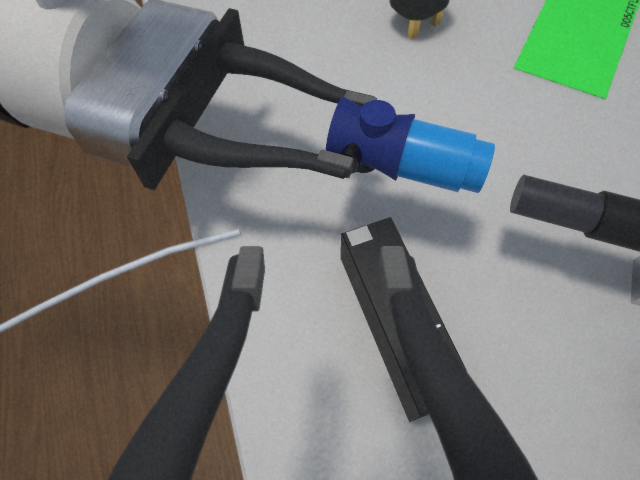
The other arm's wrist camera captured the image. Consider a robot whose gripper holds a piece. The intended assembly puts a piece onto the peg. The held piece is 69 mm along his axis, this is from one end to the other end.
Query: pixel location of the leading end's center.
(486, 168)
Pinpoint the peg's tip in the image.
(517, 193)
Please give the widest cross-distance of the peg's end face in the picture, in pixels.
40
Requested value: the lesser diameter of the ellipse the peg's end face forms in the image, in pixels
8
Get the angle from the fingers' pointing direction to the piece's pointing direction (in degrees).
0
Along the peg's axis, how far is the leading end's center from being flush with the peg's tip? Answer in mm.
18.0 mm
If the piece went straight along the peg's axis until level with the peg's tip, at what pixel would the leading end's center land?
(528, 179)
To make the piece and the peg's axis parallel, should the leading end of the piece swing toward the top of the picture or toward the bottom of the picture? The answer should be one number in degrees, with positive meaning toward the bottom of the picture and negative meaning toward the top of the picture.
0
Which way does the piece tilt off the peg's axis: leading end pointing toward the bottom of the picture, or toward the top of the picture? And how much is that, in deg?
0°
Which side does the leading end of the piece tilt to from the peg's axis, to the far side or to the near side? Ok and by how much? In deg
0°
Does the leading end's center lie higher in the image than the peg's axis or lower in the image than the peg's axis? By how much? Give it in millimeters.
7.2 mm higher
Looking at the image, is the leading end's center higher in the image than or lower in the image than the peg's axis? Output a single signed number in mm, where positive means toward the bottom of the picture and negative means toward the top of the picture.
-7.2
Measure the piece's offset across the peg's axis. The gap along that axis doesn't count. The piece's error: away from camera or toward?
Toward the camera.
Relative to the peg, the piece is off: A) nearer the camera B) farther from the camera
A
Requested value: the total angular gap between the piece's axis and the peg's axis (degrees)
0
